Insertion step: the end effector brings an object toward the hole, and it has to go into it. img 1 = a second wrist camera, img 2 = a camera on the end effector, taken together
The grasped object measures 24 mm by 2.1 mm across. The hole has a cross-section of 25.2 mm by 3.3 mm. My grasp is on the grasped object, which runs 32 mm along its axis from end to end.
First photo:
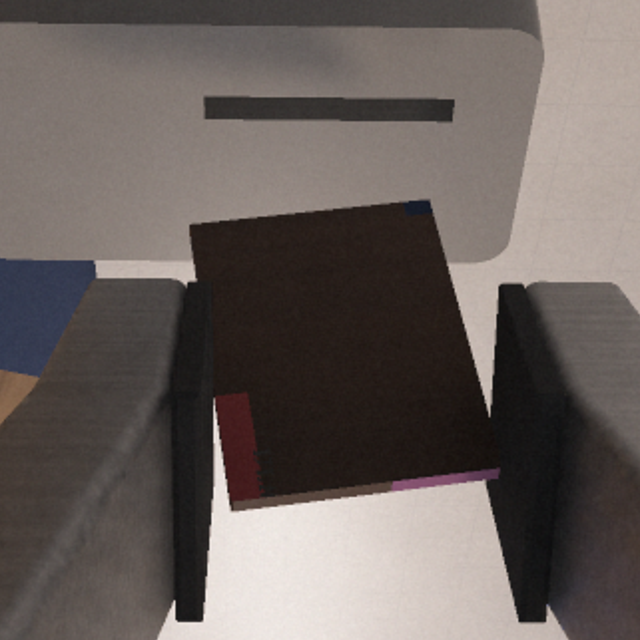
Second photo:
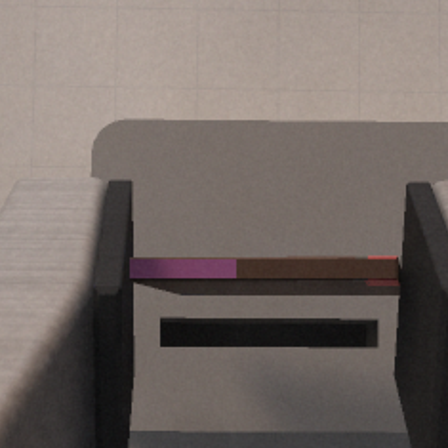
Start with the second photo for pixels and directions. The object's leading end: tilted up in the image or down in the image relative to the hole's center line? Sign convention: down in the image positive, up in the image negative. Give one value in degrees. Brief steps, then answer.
Leading end at (291, 285)
30 mm back along its center line: (263, 270)
If it were straight, that would be at (313, 263)
The difference has a component of 6.5 px down in the image
At about 11.18 px/mm, that's 6.5 / 11.18 = 0.6 mm
Its rear end leans asin(0.6 / 30) = 1° that way, so its leading end points up in the image
Final answer: -1

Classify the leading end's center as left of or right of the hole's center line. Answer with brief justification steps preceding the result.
Leading end at (291, 285), hole at (269, 332)
Gap along the axis ≈ 10.3 mm
Pushed straight in, it lands at (286, 291)
Its miss has a component of 16.7 px right
Scale that way ≈ 8.67 px/mm
Offset = 16.7 / 8.67 = 1.9 mm
Final answer: Right

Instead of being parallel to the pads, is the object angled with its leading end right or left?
Right

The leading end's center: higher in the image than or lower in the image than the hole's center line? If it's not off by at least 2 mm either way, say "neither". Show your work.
Leading end at (291, 285), hole at (269, 332)
Gap along the axis ≈ 10.3 mm
Pushed straight in, it lands at (286, 291)
Its miss has a component of 41.0 px up in the image
Scale that way ≈ 8.69 px/mm
Offset = 41.0 / 8.69 = 4.7 mm
Final answer: Higher

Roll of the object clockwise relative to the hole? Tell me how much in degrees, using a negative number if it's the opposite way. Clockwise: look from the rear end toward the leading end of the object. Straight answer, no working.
0

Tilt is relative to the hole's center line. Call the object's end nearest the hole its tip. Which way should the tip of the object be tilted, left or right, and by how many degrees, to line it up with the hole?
Left, 9 degrees

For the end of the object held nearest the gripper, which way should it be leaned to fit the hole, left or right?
right
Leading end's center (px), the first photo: (309, 217)
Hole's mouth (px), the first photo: (328, 109)
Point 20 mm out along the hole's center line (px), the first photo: (332, 263)
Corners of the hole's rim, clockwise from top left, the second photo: (159, 317), (378, 319), (378, 347), (159, 346)
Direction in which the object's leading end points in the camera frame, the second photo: [0.13, 0.11, 0.99]
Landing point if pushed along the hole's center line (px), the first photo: (309, 141)

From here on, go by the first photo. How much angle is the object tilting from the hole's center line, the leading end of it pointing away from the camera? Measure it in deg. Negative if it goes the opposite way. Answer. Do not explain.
1
